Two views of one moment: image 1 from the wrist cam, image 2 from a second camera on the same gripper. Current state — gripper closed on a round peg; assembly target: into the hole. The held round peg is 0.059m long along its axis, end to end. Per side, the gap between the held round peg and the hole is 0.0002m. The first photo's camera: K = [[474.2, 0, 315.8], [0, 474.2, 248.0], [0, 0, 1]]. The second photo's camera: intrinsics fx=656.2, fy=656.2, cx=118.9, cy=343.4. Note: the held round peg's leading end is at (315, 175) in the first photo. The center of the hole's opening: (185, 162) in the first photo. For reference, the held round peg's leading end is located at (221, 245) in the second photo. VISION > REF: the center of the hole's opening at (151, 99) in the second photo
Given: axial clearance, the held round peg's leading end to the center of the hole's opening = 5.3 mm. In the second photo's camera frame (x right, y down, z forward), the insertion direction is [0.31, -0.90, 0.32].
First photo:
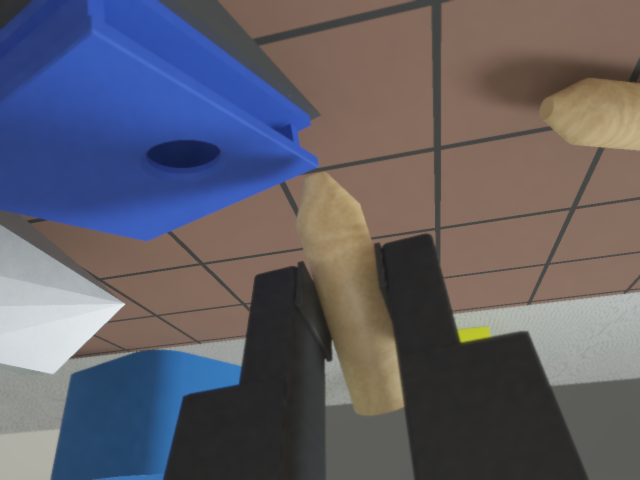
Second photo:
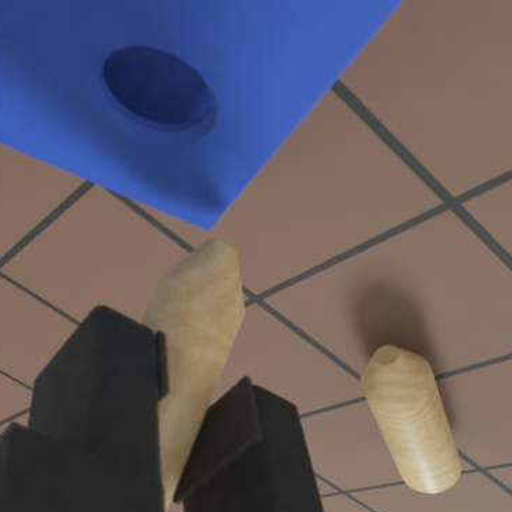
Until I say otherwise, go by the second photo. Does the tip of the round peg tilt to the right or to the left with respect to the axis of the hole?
right
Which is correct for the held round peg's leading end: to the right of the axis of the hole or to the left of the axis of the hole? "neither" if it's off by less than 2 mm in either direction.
right
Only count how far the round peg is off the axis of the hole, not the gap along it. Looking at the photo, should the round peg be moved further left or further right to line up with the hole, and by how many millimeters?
Further left, 18.5 mm
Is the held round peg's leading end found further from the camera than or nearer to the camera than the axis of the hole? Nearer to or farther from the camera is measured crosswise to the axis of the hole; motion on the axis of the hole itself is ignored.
further
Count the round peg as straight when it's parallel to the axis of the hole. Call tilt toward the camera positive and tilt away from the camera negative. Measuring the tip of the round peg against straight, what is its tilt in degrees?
+17°
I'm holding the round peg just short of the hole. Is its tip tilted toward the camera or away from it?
Toward the camera.
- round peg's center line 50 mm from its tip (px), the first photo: (376, 366)
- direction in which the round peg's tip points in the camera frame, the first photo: [-0.30, -0.95, 0.01]
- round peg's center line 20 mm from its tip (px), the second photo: (180, 347)
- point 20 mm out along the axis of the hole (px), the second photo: (108, 211)
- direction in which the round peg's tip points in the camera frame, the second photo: [0.38, -0.93, 0.03]
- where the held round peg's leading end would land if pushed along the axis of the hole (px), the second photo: (229, 221)
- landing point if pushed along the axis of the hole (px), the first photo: (311, 157)
